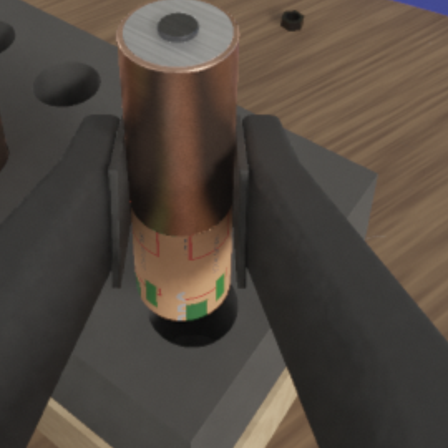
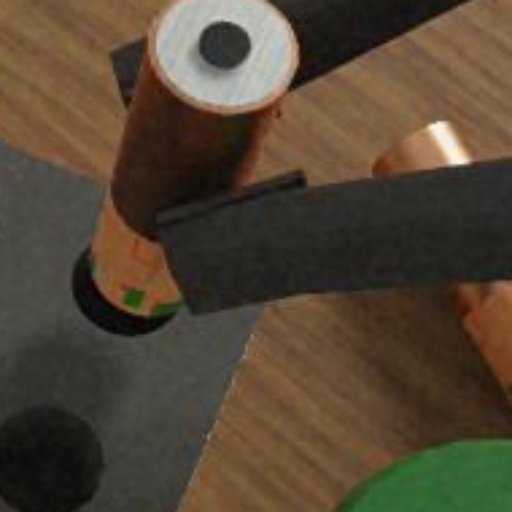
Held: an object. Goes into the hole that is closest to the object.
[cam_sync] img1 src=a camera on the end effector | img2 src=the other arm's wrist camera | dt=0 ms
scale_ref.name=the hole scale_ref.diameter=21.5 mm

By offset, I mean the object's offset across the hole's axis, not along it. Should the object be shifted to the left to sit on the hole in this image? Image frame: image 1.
No

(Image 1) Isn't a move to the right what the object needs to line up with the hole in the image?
Yes

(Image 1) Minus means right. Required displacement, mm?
-2.1 mm

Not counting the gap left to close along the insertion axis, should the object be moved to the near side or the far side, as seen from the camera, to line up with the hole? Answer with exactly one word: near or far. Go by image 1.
far
